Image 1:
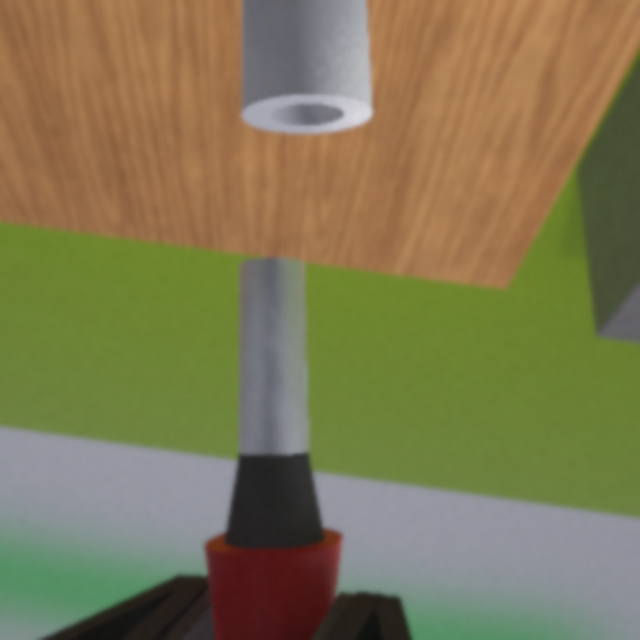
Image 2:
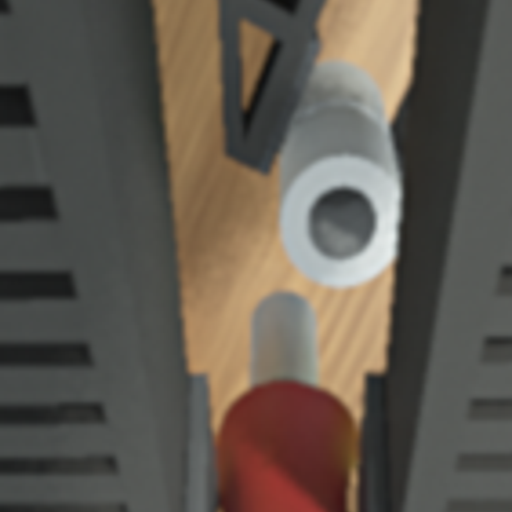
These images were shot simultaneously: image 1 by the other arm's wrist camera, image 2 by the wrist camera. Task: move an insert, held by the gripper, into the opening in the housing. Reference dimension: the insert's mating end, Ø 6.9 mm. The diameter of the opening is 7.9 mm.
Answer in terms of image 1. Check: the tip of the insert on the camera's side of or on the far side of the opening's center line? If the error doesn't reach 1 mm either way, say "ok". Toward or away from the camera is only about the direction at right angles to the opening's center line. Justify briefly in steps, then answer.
Image 1: leading end at x=271, y=261, opening at x=306, y=115
Image 2: leading end at x=283, y=322, opening at x=342, y=224
Let g be the gap along the axis, d the offset away from image 1's camera, and s the offset to the right in image 1
s ≈ -3.9 mm
In image 1 it looks 15.6 mm out along the axis: 0.96 g + 0.3 d + 0.01 s = 15.6
In image 2 it looks 8.3 mm out along the axis: 0.36 g + 0.78 d + 0.52 s = 8.3
Solving: g = 14.2 mm, d = 6.7 mm
Answer: far side

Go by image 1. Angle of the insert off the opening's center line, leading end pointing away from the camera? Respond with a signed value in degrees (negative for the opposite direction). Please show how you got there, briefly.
If it were straight, the insert would be seen about 83° from end-on
It's seen about 83° from end-on
Its rear end leans 83 - 83 = 0°
Answer: 0

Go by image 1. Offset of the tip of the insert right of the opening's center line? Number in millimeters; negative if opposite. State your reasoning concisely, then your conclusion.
Leading end at x=271, y=261, opening at x=306, y=115
Gap along the axis ≈ 14.3 mm
Pushed straight in, it lands at x=270, y=133
Its miss has a component of 36.2 px left
Scale that way ≈ 9.16 px/mm
Offset = 36.2 / 9.16 = 4.0 mm
Answer: -4.0

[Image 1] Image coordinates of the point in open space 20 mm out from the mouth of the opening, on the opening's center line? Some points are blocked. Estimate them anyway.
x=311, y=311

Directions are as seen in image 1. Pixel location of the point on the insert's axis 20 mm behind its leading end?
x=274, y=466

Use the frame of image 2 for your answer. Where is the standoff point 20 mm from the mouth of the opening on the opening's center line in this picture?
x=349, y=304

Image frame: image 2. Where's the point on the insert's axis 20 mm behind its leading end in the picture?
x=284, y=420

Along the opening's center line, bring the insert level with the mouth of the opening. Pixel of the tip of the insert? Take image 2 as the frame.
x=283, y=264

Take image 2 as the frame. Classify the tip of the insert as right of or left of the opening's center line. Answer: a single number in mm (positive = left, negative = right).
+6.7

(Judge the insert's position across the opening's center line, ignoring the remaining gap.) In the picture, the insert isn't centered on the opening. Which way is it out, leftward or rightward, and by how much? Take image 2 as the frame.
Leftward, 6.7 mm
